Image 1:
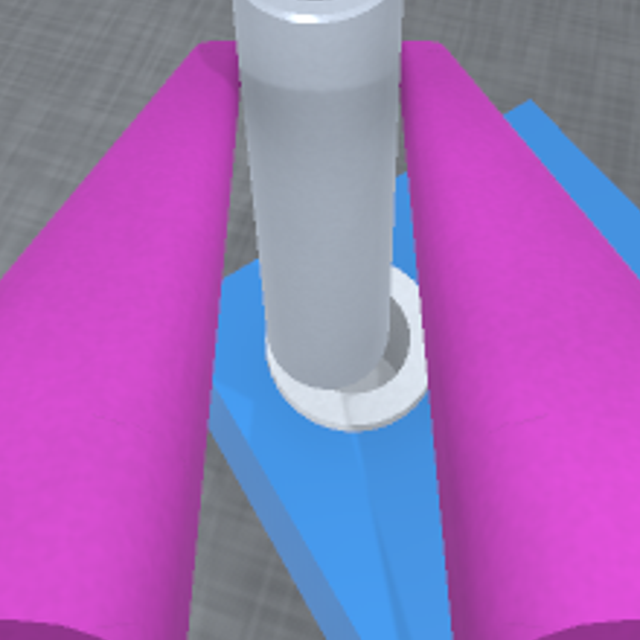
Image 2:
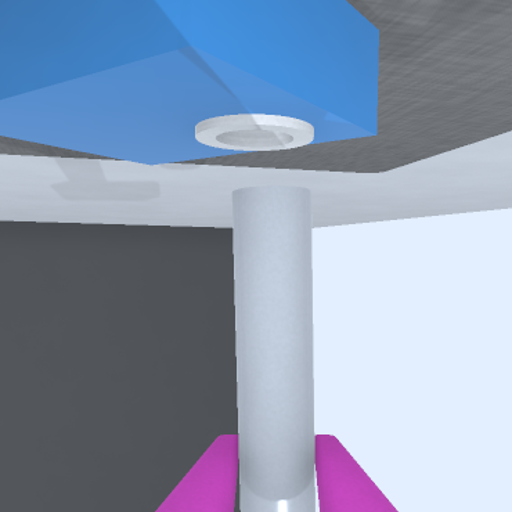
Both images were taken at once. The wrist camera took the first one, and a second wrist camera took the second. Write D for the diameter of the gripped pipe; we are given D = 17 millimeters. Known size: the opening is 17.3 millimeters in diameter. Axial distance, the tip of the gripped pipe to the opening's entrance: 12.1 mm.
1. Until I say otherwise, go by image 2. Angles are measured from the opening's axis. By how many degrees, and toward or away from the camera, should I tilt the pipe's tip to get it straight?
2 degrees, toward the camera.
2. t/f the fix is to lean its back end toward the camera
false
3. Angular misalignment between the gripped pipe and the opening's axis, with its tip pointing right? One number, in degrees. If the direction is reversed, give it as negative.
-1
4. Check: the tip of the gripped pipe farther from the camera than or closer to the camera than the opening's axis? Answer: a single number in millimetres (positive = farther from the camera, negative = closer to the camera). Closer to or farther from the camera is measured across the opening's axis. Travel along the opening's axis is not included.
-5
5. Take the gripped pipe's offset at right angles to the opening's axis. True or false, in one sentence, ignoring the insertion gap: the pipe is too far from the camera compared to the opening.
False, it is not too far from the camera.
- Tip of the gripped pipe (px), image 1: (327, 326)
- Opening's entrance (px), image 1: (352, 335)
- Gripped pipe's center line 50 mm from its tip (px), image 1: (321, 111)
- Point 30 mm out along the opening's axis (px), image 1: (356, 221)
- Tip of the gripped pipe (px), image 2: (271, 192)
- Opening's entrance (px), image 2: (254, 139)
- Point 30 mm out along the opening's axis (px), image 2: (255, 275)
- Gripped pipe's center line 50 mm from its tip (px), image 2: (276, 420)
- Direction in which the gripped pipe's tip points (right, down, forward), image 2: [-0.02, -0.99, -0.10]
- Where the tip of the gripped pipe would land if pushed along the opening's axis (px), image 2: (271, 133)
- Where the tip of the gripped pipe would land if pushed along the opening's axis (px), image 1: (327, 368)
